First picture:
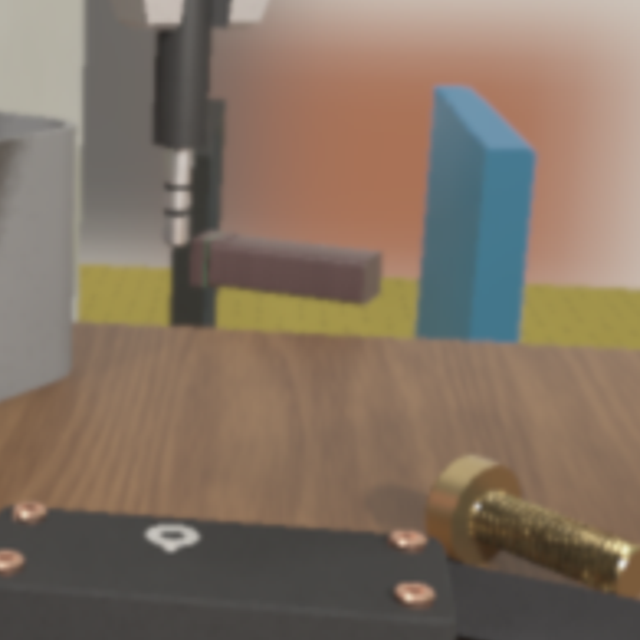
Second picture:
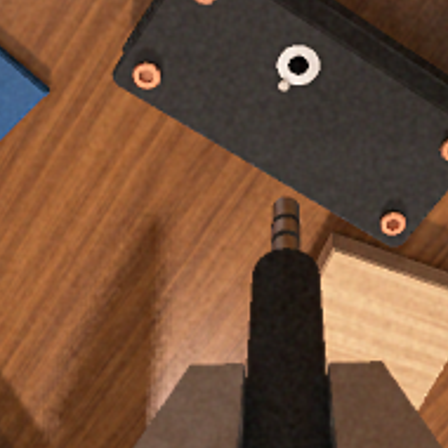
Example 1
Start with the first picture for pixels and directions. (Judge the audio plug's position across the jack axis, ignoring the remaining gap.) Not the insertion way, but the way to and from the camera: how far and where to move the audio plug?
3 mm farther from the camera

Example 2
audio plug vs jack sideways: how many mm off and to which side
1 mm, left
